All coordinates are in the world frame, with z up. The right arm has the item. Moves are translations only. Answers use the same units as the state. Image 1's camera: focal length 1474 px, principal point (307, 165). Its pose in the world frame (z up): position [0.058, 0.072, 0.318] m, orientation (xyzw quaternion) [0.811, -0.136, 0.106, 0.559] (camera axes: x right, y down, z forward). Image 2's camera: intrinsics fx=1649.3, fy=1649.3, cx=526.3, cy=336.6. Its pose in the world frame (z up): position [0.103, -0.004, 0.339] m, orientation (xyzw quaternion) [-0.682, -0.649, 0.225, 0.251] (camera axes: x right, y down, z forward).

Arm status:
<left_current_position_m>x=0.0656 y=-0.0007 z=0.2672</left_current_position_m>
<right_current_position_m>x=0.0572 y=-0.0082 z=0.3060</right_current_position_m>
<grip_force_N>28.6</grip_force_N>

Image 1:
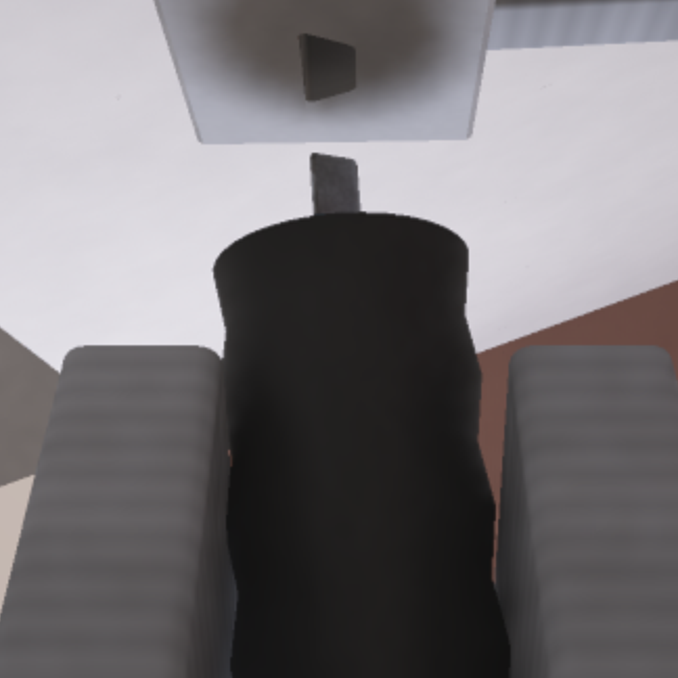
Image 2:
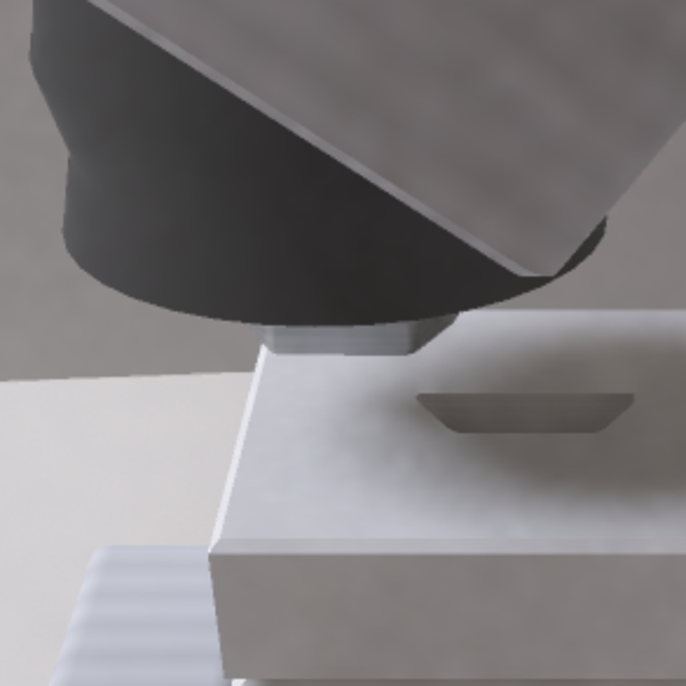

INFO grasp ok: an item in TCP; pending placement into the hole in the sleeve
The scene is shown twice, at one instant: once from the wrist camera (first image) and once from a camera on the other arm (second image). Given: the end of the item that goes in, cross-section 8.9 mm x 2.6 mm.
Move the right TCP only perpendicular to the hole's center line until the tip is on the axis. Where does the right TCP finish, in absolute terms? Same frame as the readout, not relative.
x=0.0575 y=-0.0011 z=0.3061
